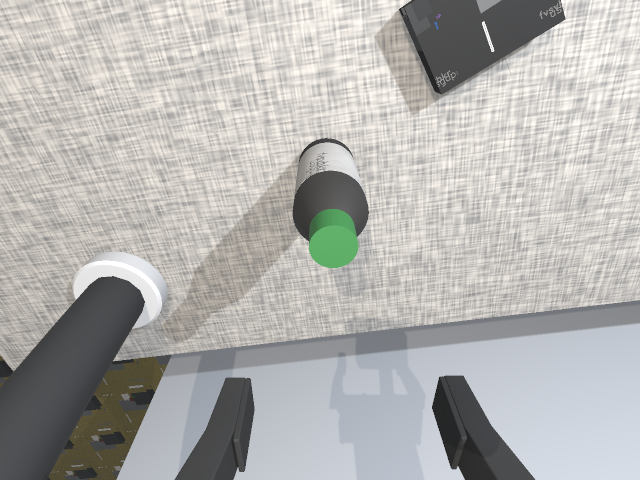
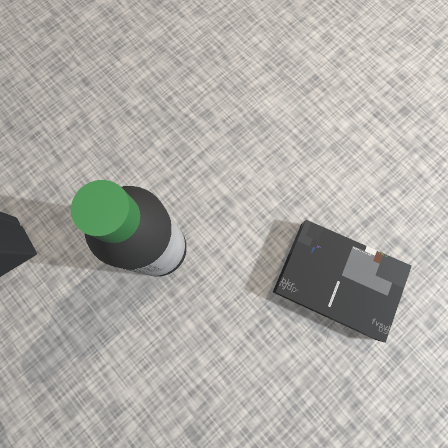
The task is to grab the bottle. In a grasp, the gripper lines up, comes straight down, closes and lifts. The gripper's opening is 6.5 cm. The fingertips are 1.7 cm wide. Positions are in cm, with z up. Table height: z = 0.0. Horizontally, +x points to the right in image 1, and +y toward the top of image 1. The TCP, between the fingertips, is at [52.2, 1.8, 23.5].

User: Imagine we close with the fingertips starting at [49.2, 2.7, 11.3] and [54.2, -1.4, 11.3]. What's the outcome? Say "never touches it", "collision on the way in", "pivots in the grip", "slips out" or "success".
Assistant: slips out
